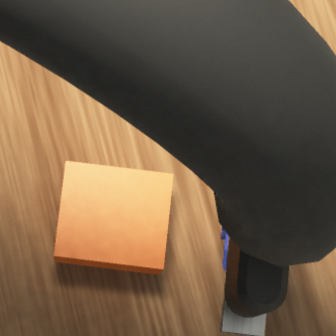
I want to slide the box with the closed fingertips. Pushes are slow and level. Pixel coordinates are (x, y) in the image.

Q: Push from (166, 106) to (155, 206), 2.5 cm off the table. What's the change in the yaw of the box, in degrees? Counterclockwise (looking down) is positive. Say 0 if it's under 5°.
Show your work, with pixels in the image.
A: In the image, it goes mostly down.
The center of mass is at (112, 218).
The push's line passes right of the center of mass.
Pushing down, right of the center of mass, turns it clockwise.
Answer: -20
